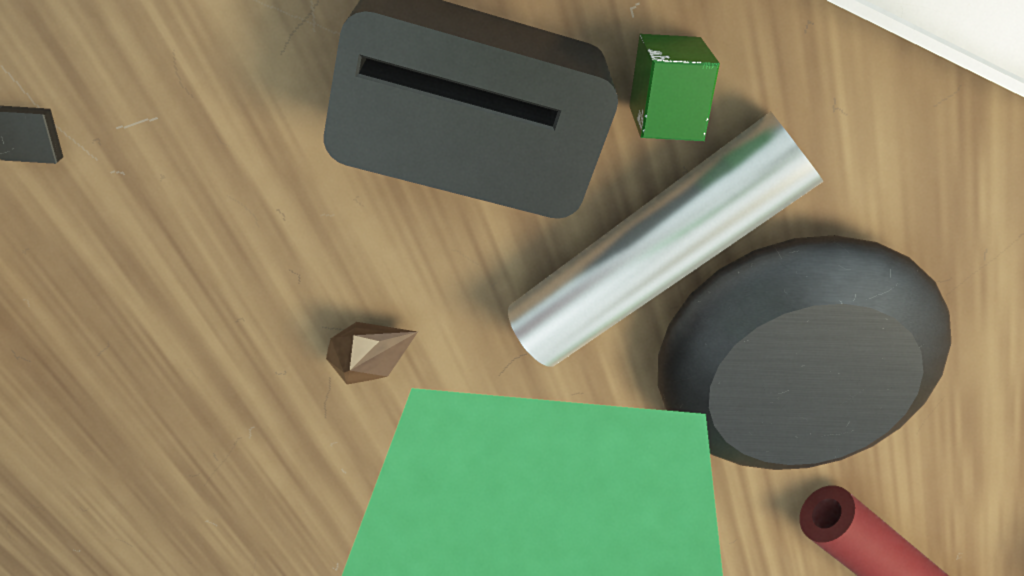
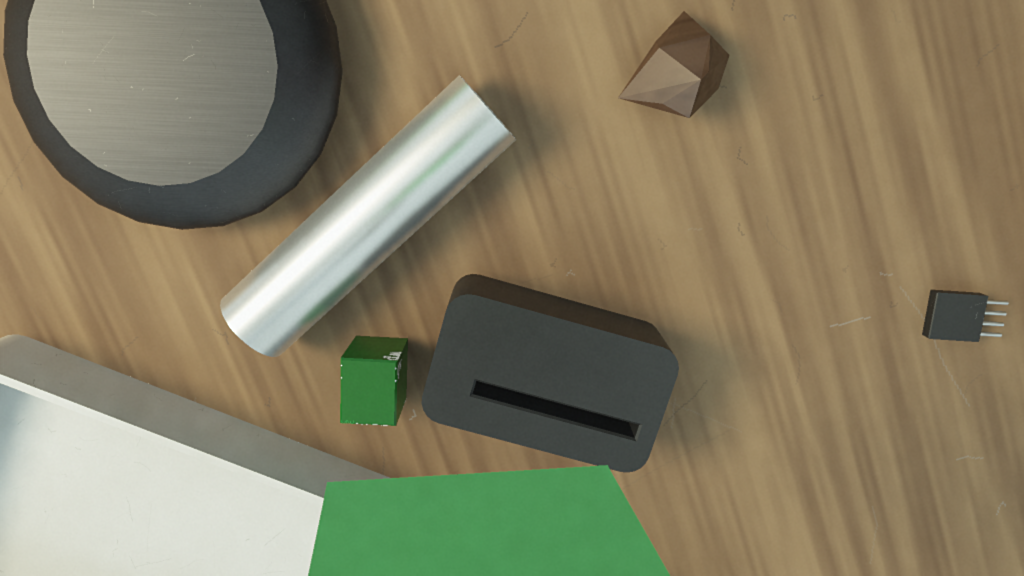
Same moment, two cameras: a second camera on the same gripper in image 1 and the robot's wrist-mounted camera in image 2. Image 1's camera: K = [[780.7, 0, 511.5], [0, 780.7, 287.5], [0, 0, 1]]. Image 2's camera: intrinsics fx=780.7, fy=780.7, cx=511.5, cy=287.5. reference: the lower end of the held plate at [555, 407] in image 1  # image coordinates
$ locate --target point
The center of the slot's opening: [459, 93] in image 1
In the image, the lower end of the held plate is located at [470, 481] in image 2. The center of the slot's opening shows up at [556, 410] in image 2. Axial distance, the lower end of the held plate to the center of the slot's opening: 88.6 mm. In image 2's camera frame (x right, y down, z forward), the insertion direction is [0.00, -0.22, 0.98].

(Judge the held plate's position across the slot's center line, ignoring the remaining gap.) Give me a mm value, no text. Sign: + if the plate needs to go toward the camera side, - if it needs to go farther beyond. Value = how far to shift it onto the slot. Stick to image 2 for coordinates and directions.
-23

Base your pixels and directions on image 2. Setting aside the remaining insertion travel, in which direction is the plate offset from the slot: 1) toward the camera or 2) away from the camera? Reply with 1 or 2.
1

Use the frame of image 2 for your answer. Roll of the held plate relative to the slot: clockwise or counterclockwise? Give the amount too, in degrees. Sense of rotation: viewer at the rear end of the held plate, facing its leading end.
16° counterclockwise

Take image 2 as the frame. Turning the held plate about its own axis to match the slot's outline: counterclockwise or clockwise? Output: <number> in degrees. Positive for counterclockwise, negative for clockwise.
-16

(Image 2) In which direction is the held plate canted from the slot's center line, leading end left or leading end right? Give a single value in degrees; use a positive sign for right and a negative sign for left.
-8

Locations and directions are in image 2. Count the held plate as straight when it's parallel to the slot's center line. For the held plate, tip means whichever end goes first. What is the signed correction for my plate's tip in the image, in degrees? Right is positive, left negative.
8°

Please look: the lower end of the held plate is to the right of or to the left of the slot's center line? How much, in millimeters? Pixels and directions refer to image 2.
19 mm left

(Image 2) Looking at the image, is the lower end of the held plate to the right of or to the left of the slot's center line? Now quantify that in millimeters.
19 mm left
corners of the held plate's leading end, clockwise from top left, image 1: [411, 387], [705, 413], [702, 427], [413, 401]
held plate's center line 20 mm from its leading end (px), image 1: [543, 500]
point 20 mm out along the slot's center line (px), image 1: [454, 124]
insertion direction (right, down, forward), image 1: [0.00, -0.55, 0.84]
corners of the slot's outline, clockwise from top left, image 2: [476, 381], [639, 425], [635, 438], [472, 394]
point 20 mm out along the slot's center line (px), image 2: [560, 438]
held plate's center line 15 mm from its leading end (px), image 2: [478, 526]
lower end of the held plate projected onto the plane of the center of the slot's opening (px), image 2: [486, 337]
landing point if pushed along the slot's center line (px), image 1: [539, 176]

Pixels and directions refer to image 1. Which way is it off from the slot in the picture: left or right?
Right

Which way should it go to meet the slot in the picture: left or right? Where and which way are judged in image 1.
Left
